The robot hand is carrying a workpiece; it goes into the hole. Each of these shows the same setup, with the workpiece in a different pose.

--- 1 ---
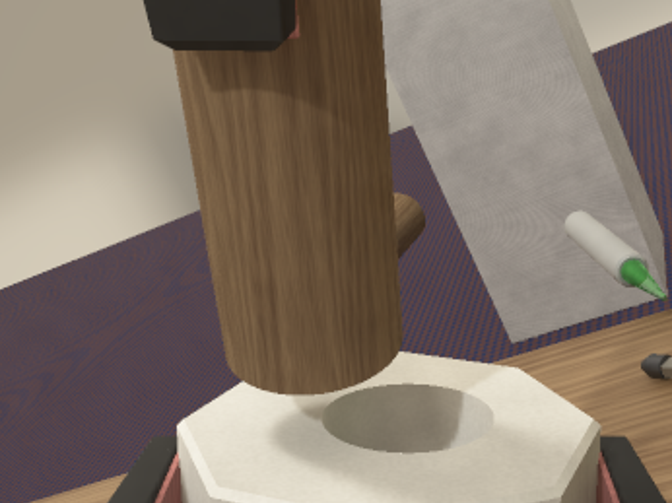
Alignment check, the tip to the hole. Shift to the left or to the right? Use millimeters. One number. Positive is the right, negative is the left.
+14.4

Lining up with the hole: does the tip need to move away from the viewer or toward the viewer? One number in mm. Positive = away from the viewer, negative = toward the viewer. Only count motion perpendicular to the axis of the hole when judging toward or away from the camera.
+1.8

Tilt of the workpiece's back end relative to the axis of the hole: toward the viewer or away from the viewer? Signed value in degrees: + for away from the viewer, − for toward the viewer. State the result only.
-16

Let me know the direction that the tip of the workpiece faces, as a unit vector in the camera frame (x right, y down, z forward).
[0.05, 0.87, 0.49]

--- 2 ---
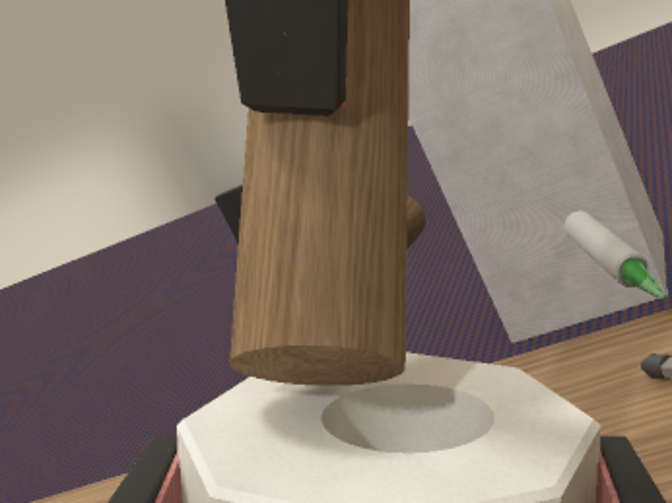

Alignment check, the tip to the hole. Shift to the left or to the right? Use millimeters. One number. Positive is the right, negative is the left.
+14.0

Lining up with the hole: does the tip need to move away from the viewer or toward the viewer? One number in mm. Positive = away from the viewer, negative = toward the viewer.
+0.1

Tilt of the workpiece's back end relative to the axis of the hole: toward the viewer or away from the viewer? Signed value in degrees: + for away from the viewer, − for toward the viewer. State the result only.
+34

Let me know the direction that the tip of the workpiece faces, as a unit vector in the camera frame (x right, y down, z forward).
[-0.01, 0.94, -0.35]

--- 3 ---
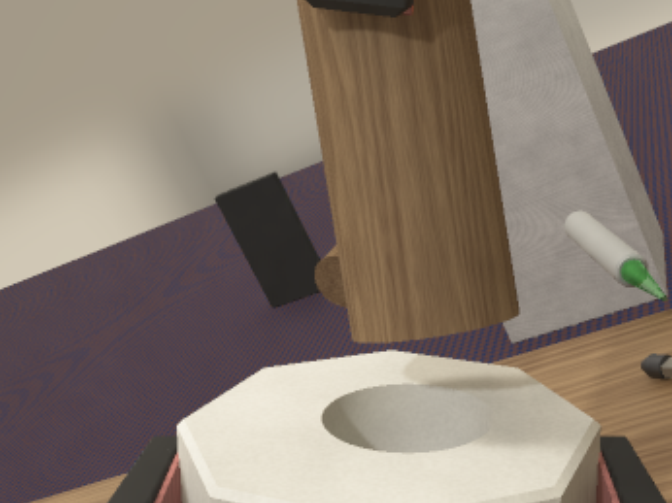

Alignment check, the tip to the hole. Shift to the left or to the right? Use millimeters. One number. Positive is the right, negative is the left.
-4.4

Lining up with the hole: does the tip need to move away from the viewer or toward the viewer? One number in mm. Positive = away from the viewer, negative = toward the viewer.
-4.9

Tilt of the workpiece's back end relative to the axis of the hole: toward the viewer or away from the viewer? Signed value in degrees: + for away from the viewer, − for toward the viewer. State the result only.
+11

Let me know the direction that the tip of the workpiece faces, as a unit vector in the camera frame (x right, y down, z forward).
[0.16, 0.99, 0.04]

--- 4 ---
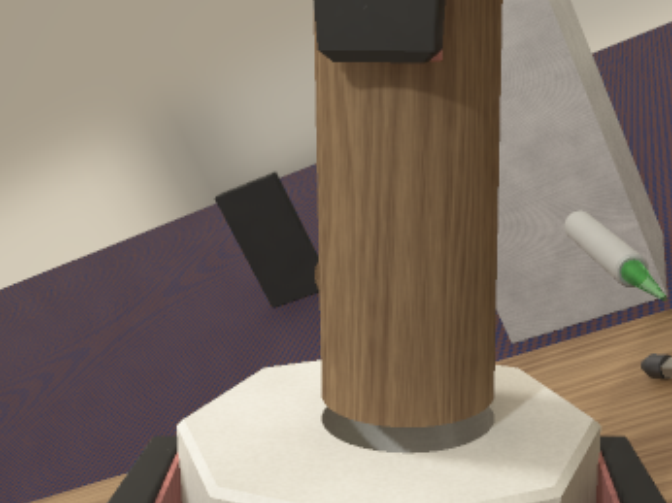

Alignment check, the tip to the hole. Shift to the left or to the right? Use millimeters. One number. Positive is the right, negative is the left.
0.0

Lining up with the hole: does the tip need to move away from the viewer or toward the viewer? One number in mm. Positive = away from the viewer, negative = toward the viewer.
0.0

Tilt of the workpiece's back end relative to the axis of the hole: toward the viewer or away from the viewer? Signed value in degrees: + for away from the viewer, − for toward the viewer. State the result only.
0

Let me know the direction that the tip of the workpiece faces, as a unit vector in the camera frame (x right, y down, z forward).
[0.00, 0.97, 0.23]

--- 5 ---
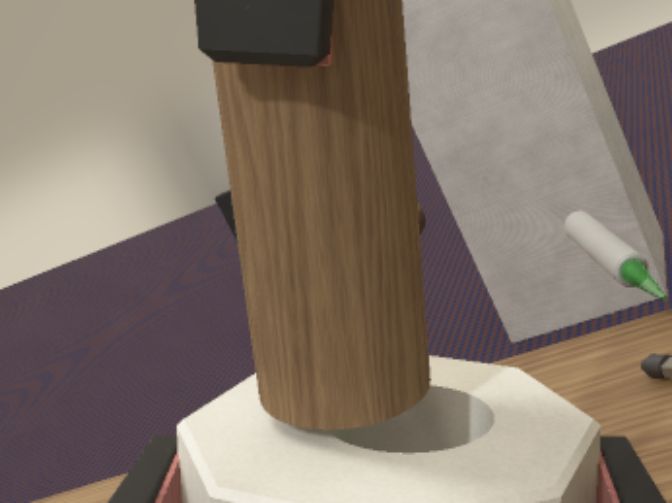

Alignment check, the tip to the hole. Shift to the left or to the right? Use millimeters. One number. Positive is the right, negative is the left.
+9.9

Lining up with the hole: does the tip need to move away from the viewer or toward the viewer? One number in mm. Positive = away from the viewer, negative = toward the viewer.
-1.6

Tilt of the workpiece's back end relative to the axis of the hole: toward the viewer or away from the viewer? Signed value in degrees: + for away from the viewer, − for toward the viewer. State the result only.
-6

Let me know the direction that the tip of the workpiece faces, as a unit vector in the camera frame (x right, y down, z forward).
[0.07, 0.94, 0.33]

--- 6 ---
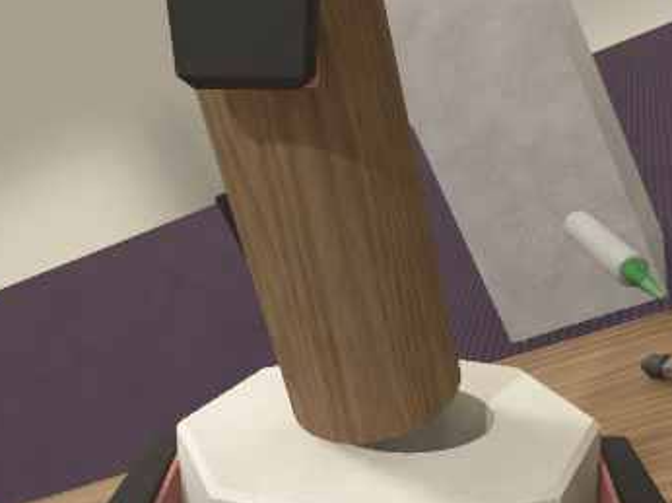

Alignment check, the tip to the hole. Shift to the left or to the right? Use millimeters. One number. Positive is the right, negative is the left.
+5.0

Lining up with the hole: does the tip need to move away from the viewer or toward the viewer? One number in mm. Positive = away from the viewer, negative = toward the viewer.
-1.1

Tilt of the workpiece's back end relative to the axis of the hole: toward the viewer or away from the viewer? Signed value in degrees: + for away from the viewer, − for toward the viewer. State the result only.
-14

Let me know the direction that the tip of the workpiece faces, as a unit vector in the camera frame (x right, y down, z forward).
[0.19, 0.87, 0.45]

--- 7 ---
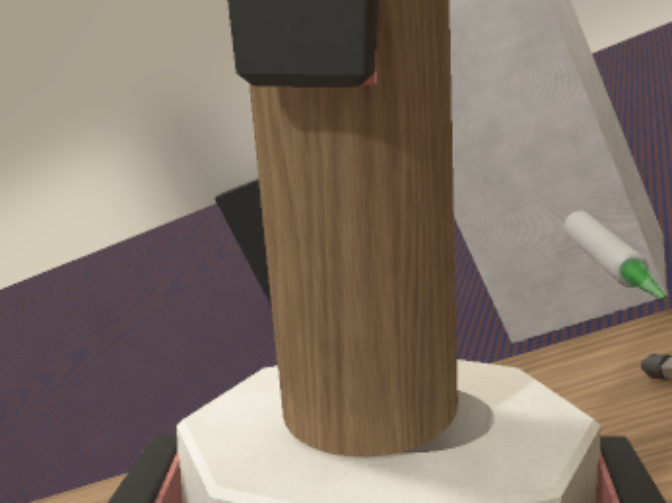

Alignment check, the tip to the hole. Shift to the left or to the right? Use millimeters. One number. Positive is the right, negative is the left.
+5.9

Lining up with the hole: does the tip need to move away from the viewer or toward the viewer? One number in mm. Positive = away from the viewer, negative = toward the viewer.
+2.4

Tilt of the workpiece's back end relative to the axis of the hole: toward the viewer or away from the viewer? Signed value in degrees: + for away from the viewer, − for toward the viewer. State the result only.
-10

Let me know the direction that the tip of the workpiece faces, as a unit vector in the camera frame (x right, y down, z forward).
[0.04, 0.92, 0.39]
